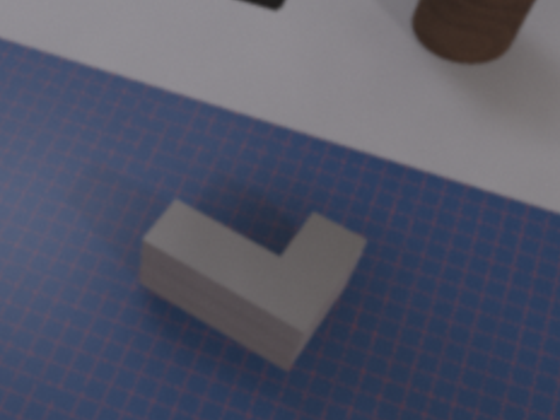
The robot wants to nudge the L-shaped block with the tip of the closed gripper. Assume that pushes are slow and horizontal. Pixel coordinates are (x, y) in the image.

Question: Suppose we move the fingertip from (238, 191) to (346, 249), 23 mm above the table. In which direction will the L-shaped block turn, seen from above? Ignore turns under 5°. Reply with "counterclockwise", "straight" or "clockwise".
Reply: clockwise
